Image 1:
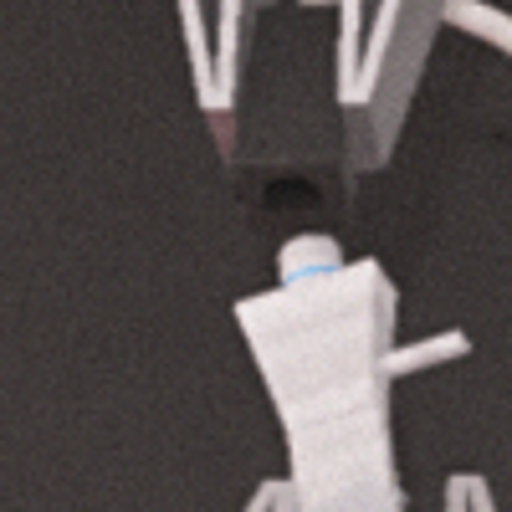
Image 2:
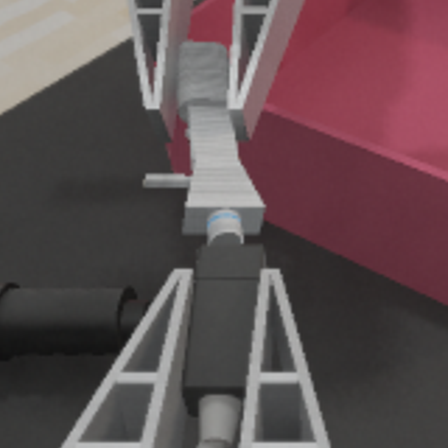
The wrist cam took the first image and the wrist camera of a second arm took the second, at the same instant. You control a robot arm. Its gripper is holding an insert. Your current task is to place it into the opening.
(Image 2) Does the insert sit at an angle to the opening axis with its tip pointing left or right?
Right

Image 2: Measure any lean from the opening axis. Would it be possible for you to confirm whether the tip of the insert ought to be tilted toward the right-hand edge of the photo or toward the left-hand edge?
It ought to be tilted toward the left-hand edge.

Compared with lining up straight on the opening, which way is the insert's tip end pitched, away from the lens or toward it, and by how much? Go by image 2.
Toward the lens, 11°

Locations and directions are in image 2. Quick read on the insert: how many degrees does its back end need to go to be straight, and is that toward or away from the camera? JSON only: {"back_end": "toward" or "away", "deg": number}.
{"back_end": "toward", "deg": 11}

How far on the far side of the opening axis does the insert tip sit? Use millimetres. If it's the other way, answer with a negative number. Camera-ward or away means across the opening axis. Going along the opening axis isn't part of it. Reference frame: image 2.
+3.0

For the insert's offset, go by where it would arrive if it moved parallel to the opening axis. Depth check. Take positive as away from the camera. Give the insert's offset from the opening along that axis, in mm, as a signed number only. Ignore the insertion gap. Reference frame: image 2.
+3.0

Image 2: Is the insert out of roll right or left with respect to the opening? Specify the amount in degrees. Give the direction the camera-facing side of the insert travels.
Hard to tell from this view: somewhere between 2 deg right and 30 deg right. A closer look or another angle would help.

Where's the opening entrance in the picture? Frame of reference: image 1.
(290, 198)

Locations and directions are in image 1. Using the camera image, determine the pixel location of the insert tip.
(309, 253)

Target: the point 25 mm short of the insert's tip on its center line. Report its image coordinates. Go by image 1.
(346, 481)

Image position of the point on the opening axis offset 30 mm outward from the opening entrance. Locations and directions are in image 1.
(253, 449)

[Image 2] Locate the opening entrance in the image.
(234, 260)

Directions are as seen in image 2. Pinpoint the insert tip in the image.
(226, 243)

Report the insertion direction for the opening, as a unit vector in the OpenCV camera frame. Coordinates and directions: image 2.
[0.01, 0.75, -0.66]

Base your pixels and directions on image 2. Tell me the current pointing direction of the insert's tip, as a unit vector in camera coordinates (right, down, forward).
[0.22, 0.62, -0.76]

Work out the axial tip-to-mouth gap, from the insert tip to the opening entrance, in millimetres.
5.0 mm

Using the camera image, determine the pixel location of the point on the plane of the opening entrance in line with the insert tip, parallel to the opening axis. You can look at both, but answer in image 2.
(223, 269)

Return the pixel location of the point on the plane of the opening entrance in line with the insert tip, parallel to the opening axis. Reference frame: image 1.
(314, 216)

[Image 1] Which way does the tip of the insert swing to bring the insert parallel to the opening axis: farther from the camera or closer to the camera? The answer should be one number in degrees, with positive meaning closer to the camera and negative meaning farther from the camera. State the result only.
-6

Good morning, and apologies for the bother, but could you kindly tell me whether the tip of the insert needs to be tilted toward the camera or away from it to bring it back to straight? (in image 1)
Away
